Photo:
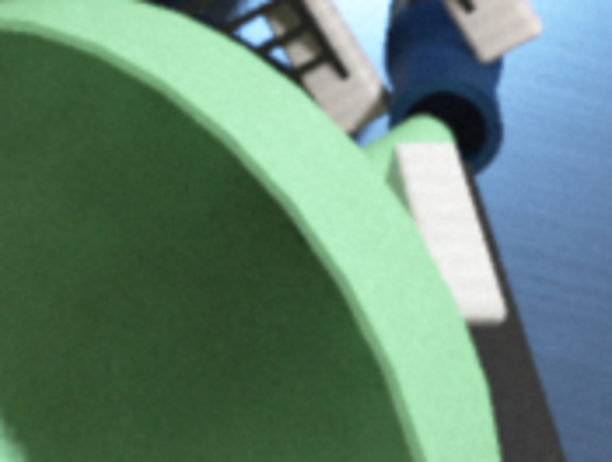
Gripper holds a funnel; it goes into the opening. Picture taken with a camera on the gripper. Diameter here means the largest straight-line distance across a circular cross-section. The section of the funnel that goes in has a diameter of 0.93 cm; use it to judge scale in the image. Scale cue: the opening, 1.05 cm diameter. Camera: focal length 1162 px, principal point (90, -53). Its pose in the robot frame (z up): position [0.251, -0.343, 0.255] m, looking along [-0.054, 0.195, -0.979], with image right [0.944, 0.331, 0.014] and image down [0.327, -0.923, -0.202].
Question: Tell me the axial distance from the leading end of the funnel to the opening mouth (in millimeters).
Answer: 4 mm

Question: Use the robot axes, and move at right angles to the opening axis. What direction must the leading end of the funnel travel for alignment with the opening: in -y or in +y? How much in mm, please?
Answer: +y, 1 mm

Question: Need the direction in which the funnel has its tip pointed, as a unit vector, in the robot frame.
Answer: [0.48, 0.49, -0.73]

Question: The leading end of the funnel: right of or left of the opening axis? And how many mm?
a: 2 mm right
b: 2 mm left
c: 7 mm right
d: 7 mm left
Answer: b

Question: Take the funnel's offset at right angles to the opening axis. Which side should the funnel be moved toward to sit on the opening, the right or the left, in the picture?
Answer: right

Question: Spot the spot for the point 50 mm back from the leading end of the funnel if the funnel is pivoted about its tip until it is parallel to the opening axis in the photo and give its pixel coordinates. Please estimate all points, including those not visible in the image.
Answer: (423, 352)

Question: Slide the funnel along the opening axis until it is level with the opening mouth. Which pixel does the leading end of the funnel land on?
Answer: (426, 135)

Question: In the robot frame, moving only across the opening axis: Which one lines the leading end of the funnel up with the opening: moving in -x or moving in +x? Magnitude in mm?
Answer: +x, 2 mm

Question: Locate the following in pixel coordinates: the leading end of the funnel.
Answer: (425, 145)

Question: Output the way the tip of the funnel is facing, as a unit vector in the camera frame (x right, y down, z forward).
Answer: [0.61, -0.15, 0.78]

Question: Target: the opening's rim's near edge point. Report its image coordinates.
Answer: (444, 91)

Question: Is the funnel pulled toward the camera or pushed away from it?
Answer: pushed

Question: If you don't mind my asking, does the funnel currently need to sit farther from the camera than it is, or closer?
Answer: closer

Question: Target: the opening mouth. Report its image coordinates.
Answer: (444, 130)

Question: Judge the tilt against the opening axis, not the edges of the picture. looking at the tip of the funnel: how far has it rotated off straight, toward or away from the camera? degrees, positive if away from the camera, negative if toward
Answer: +2°

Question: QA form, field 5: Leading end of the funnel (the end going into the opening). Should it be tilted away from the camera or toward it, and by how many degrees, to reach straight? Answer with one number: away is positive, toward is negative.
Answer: -2°

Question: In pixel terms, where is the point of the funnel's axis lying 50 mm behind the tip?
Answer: (218, 296)

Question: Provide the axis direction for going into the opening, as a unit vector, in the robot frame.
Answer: [0.15, 0.45, -0.88]

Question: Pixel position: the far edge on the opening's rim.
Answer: (444, 168)

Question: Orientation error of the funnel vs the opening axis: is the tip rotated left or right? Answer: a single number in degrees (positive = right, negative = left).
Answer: 21

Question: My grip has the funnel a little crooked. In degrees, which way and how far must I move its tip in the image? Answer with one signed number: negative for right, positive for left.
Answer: 21°

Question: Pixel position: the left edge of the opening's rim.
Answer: (402, 128)
